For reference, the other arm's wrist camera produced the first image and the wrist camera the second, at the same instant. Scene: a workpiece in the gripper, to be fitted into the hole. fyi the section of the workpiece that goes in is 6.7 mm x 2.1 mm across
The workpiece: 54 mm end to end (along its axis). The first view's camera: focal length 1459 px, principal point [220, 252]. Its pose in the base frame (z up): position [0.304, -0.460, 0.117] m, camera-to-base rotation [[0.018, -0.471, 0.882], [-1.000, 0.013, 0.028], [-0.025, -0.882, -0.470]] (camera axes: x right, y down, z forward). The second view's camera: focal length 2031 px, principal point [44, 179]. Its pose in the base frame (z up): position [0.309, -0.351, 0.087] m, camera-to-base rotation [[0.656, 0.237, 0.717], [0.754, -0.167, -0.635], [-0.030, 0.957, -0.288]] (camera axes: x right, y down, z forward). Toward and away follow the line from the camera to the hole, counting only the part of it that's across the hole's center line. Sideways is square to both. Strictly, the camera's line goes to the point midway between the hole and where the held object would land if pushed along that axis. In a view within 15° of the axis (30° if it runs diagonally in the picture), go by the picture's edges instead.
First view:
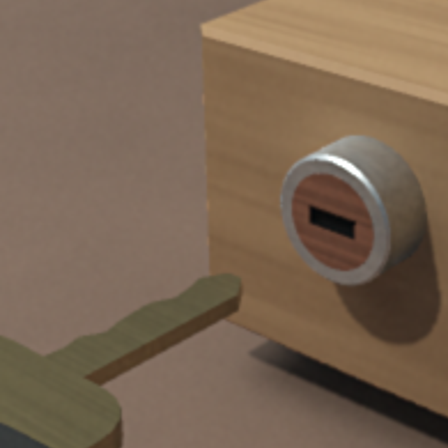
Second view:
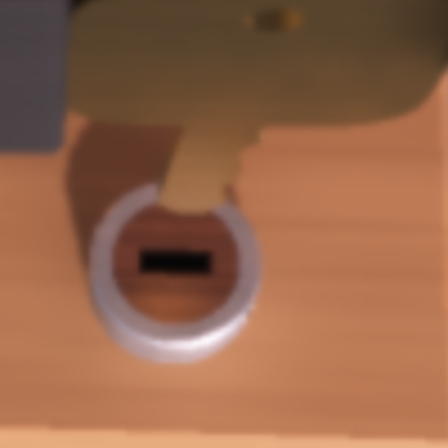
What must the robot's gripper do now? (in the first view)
Tilt the workpiece's back end 3° towards the camera, pivoting on its tip. Move the workpiece 0.1 cm up in the image and 0.1 cm towards the camera. Then guide it straight in.
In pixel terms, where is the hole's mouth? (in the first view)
[332, 222]
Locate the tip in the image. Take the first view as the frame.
[235, 283]
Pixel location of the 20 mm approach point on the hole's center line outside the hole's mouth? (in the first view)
[221, 284]
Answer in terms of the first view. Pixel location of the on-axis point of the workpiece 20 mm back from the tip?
[103, 353]
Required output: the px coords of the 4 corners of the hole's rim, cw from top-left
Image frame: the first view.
[309, 204], [355, 221], [355, 240], [308, 223]
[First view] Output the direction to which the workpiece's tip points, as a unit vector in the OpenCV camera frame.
[0.71, -0.36, 0.61]
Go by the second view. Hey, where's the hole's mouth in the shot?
[175, 262]
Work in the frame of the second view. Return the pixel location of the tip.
[190, 202]
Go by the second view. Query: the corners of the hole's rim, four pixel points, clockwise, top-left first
[139, 248], [212, 250], [212, 275], [138, 273]
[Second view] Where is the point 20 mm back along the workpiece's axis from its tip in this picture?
[220, 131]
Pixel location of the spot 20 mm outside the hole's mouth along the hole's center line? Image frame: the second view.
[189, 205]
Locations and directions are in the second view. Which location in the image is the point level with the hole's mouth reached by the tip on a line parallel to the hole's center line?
[178, 251]
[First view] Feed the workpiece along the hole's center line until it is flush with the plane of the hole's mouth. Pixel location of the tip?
[330, 229]
